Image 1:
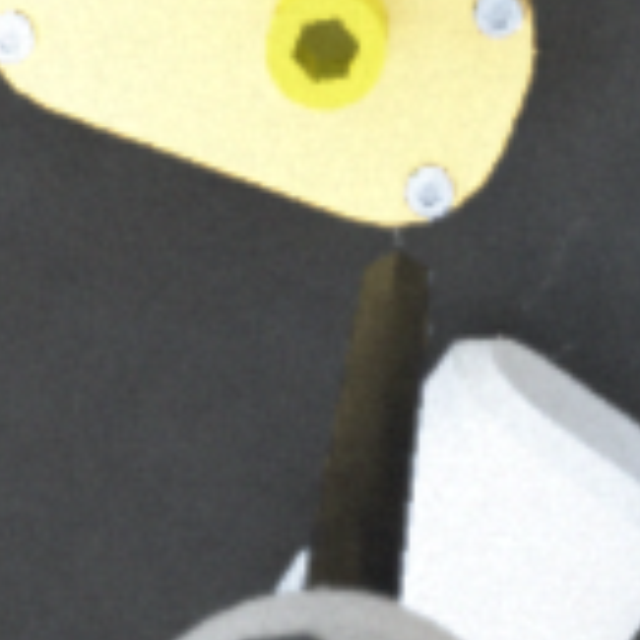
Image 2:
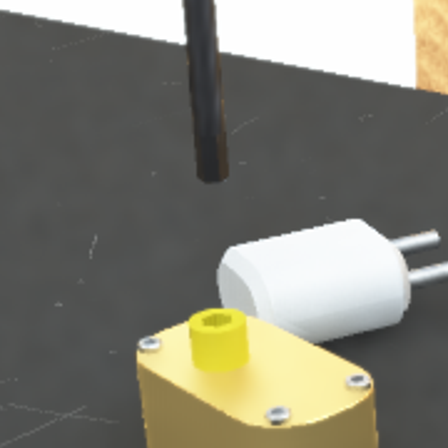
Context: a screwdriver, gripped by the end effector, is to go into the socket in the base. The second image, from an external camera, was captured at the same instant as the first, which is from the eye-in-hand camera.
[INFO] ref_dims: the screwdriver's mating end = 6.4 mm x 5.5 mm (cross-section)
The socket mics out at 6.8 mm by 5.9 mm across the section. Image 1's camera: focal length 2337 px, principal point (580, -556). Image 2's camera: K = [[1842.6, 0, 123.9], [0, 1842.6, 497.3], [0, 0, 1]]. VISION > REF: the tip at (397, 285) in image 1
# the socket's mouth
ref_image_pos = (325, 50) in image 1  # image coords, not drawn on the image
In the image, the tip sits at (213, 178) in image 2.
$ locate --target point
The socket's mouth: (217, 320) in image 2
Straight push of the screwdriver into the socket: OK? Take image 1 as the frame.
Not yet. Roll the screwdriver 20.3 degrees clockwise, as seen from its rear end. Move the screwdriver 9.2 mm to the left and 12.5 mm nearer to the camera. Then push it straight in.
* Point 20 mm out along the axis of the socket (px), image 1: (312, 114)
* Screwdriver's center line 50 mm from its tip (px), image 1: (355, 571)
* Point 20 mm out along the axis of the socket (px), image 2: (207, 225)
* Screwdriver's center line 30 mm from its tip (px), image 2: (201, 30)
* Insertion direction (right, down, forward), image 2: [0.12, 0.86, 0.49]
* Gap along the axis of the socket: 23.6 mm
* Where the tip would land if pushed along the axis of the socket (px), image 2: (224, 288)
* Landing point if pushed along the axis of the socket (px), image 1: (403, 191)
